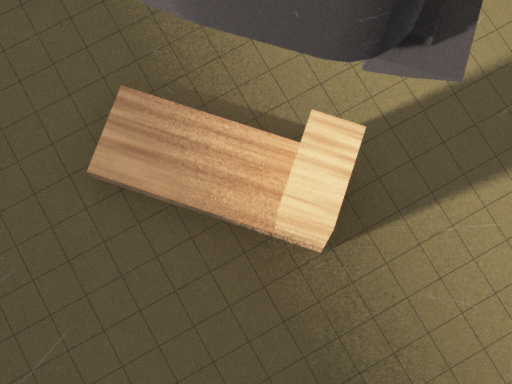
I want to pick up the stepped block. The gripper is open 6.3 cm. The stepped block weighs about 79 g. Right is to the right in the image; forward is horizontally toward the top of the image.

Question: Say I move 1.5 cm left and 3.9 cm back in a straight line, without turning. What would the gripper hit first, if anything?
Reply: Nothing
